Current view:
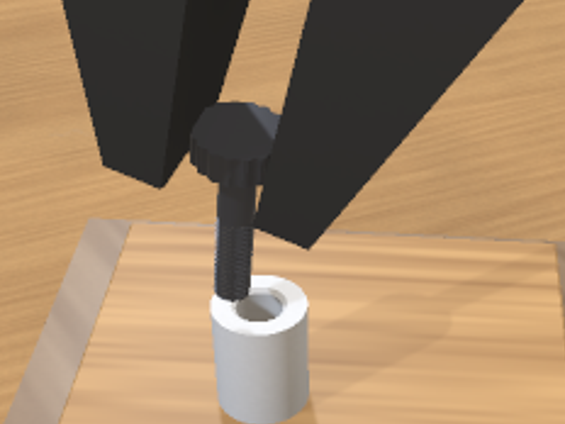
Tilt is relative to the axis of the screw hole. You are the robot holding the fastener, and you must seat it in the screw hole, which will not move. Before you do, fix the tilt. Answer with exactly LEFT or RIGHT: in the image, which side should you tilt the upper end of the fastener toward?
LEFT

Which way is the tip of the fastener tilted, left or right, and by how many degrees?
Left, 5 degrees

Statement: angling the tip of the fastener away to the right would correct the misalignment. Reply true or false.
true

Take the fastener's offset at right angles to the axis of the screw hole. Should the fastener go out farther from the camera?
Yes

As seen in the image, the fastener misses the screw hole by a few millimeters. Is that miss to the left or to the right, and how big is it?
To the left, 2.8 mm

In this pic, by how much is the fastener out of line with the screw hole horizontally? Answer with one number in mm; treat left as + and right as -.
+2.8 mm

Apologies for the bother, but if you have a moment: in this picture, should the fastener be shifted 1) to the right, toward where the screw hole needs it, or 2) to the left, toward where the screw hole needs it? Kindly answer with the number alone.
1

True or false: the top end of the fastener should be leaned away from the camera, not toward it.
True
